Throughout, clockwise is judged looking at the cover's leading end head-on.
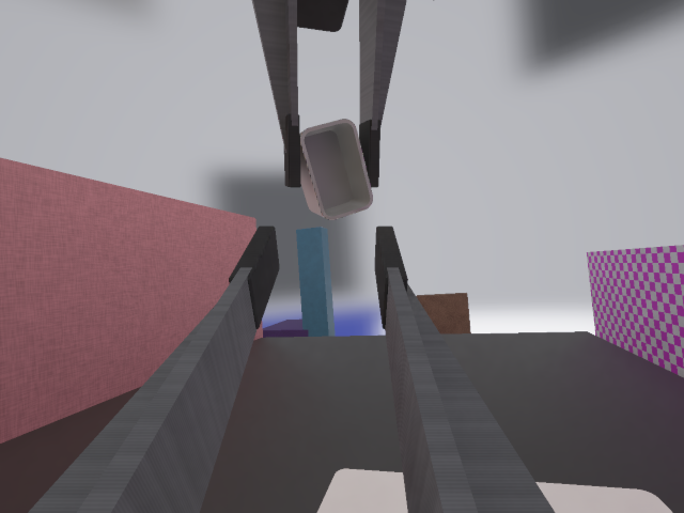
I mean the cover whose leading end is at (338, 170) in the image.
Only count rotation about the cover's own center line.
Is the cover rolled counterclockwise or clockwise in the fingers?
Counterclockwise
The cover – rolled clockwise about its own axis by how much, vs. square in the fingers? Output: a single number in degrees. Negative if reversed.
-16
